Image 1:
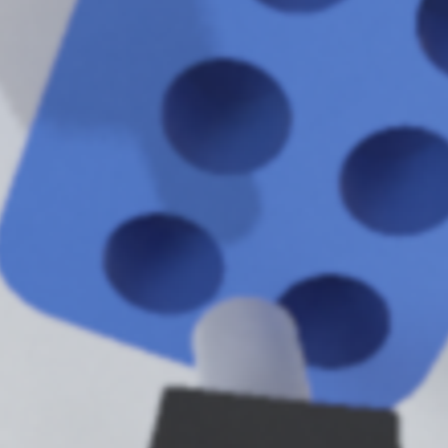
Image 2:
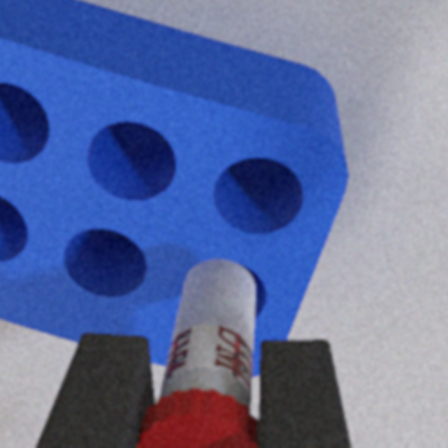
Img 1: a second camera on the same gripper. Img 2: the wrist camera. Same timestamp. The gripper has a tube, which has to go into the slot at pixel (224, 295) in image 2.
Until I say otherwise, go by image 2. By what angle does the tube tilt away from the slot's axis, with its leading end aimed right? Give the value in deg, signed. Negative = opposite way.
1
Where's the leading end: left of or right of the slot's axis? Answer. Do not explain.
left
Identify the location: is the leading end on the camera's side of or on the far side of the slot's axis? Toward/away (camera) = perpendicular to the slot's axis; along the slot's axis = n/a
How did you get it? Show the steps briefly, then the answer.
Image 2: leading end at [219, 287], slot at [224, 295]
Image 1: leading end at [243, 333], slot at [163, 265]
Let g be the gap along the axis, d the offset away from image 2's camera, and s the offset to the right in image 2
s ≈ -0.9 mm
In image 2 it looks -1.2 mm out along the axis: 0.6 g + 0.8 d = -1.2
In image 1 it looks 10.1 mm across the axis (right is positive): -1.0 d + 0.03 s = 10.1
Solving: g = 11.5 mm, d = -10.1 mm
=> camera's side
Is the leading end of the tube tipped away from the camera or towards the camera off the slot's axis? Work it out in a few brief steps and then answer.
If it were straight, the tube would be seen about 36° from end-on
It's seen about 28° from end-on
Its tail end leans 36 - 28 = 8° towards the camera, so its leading end points away from the camera
=> away
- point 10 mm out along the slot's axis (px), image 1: [153, 313]
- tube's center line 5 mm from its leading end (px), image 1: [248, 361]
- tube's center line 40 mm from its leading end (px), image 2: [200, 439]
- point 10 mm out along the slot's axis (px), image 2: [221, 330]
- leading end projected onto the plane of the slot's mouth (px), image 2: [223, 248]
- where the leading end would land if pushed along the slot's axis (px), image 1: [249, 275]
